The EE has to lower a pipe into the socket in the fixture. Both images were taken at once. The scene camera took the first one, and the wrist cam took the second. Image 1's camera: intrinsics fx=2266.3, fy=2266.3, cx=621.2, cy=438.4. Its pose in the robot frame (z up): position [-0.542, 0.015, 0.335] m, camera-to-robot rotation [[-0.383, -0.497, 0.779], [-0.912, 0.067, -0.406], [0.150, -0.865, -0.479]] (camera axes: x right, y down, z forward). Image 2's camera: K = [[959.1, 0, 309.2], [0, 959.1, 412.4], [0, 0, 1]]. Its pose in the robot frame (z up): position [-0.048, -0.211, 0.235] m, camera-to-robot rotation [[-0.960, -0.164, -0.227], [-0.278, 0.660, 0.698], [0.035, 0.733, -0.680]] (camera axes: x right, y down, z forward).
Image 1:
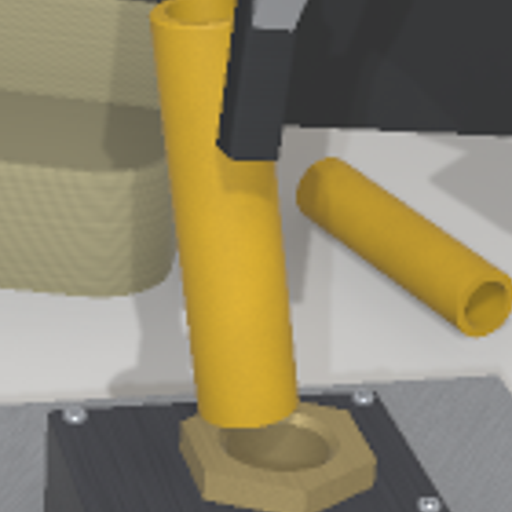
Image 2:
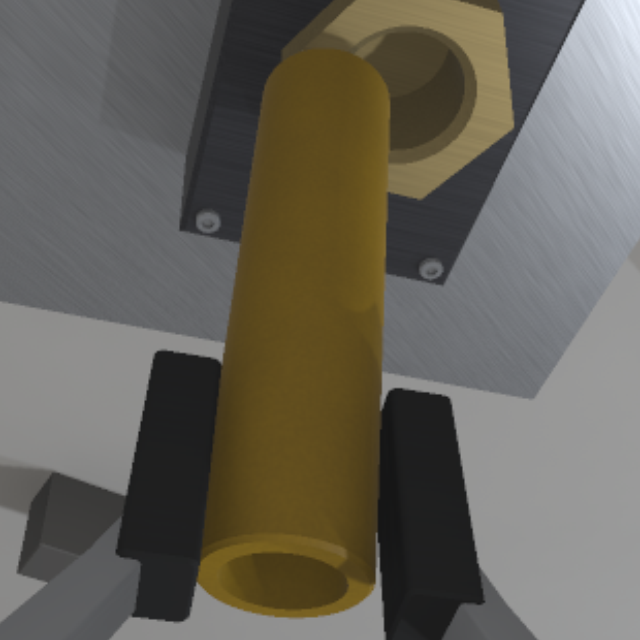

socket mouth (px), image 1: (278, 440)
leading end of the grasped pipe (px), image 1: (248, 404)
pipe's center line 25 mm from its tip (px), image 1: (238, 310)
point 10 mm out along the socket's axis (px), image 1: (282, 403)
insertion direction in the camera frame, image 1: [-0.15, 0.87, 0.48]
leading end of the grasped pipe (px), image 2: (326, 104)
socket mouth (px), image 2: (401, 99)
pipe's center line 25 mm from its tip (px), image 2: (317, 195)
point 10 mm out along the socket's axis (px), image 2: (407, 127)
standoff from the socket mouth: 2.1 mm
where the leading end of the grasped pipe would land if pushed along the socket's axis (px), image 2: (325, 98)
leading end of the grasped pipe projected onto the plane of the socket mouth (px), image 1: (248, 412)
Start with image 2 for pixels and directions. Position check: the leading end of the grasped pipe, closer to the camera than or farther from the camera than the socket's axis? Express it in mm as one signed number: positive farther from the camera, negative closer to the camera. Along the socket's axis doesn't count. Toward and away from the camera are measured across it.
-2.8
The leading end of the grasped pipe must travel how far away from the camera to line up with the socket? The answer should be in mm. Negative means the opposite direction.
2.8
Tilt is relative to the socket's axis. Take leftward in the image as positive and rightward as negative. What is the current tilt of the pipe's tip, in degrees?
-7°
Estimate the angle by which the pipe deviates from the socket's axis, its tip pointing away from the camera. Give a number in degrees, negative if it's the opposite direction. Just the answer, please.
-7
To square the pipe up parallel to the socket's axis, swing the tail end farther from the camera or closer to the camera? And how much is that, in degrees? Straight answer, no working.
7° closer
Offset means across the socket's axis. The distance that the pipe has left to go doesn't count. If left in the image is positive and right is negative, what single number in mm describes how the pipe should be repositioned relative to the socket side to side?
-14.2 mm
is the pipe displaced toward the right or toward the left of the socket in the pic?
toward the left
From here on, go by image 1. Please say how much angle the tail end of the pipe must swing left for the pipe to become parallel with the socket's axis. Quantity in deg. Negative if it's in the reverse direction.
-10
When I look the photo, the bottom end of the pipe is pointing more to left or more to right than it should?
right
